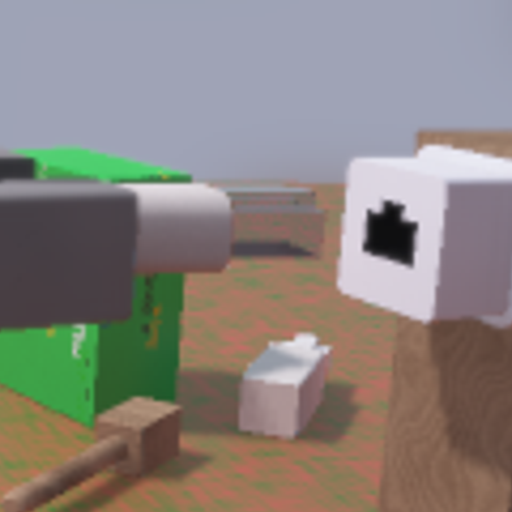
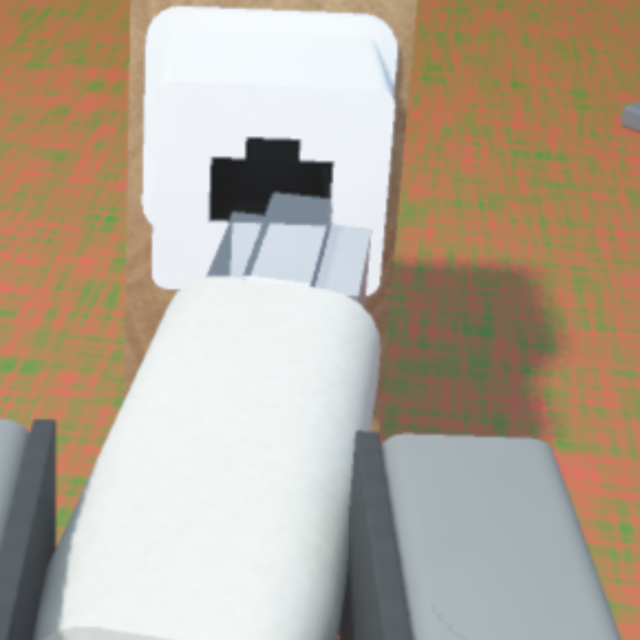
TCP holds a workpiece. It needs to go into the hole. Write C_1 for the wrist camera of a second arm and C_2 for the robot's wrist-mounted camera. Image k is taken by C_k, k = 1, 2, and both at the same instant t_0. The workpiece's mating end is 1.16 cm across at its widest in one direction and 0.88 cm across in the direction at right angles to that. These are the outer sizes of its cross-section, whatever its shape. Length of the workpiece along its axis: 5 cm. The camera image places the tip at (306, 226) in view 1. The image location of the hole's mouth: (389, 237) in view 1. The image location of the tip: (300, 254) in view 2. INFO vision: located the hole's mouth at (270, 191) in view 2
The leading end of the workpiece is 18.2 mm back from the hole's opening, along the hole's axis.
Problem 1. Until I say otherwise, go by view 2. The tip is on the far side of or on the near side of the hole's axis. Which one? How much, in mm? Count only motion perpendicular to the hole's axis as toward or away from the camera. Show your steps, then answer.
View 2: tip at (300, 254), hole at (270, 191)
View 1: tip at (306, 226), hole at (389, 237)
Let g be the gap along the axis, d the offset away from view 2's camera, and s the offset to the right in view 2
s ≈ 2.3 mm
In view 2 it looks 5.4 mm out along the axis: 0.42 g + 0.91 d - 0.02 s = 5.4
In view 1 it looks 12.0 mm out along the axis: 0.75 g + 0.07 d - 0.66 s = 12.0
Solving: g = 18.3 mm, d = -2.4 mm
=> 2.4 mm to the near side
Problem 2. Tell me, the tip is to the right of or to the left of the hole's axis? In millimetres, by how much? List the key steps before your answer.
Tip at (300, 254), hole at (270, 191)
Gap along the axis ≈ 18.2 mm
Pushed straight in, it lands at (292, 166)
Its miss has a component of 23.4 px right
Scale that way ≈ 10.32 px/mm
Offset = 23.4 / 10.32 = 2.3 mm
=> 2.3 mm right
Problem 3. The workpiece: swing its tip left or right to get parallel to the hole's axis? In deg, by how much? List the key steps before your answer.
Tip at (300, 254)
30 mm back along its center line: (234, 471)
If it were straight, that would be at (319, 477)
The difference has a component of 84.7 px left
At about 15.85 px/mm, that's 84.7 / 15.85 = 5.3 mm
Its tail end leans asin(5.3 / 30) = 10° that way, so its tip points right
=> 10 degrees left
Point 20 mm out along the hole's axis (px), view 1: (286, 243)
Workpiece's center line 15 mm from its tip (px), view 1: (212, 227)
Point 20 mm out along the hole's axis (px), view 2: (275, 293)
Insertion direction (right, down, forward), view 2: [0.00, -0.32, 0.95]
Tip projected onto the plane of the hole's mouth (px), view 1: (399, 222)
